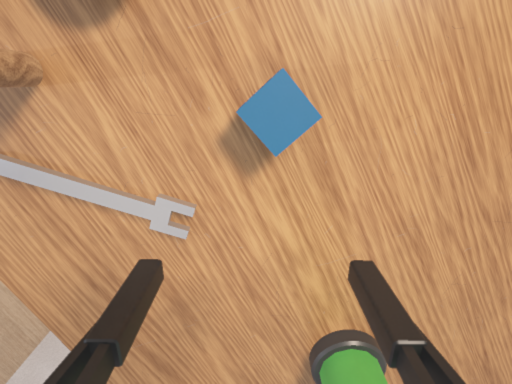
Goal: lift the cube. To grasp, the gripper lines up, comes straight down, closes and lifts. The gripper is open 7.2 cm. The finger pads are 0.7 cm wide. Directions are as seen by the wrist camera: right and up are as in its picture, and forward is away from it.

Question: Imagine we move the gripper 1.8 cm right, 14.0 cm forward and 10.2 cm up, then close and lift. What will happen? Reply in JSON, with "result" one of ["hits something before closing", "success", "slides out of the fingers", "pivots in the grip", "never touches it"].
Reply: {"result": "success"}
